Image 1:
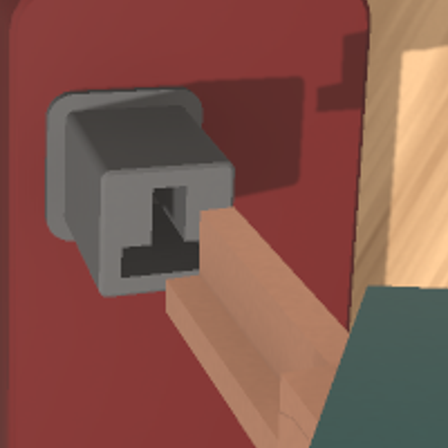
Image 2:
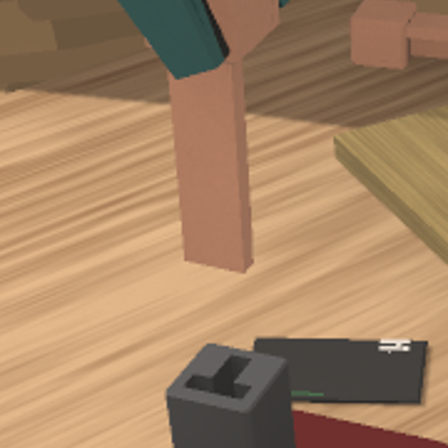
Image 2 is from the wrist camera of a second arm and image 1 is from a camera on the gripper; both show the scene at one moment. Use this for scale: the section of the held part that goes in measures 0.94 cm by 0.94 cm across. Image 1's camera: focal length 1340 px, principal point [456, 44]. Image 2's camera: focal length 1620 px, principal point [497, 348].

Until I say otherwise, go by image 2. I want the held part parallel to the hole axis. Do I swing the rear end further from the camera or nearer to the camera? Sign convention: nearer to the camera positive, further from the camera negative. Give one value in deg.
-0.9

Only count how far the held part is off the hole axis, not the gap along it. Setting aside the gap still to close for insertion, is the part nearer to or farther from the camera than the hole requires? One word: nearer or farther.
farther

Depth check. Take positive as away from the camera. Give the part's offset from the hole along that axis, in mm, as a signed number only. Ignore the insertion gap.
+4.5

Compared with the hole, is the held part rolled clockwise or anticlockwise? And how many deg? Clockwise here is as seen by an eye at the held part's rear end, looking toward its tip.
0.9 degrees anticlockwise

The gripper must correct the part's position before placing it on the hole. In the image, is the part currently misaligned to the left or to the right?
To the right

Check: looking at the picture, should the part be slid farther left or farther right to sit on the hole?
Farther left

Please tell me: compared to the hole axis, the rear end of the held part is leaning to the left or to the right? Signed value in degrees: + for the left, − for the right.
-2.0

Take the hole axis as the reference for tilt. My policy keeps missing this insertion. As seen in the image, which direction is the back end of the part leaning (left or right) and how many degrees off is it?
Right, 2.0 degrees
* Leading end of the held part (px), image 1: [216, 256]
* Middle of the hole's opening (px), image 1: [168, 230]
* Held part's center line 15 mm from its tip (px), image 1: [272, 326]
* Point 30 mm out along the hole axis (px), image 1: [253, 361]
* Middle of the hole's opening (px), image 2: [227, 374]
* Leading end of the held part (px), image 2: [228, 250]
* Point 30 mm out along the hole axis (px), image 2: [206, 199]
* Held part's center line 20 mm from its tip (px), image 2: [220, 128]
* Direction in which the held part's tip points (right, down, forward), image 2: [-0.04, 0.81, 0.58]
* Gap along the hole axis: 18.7 mm
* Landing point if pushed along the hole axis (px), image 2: [240, 355]
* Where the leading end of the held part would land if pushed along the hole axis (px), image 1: [166, 186]
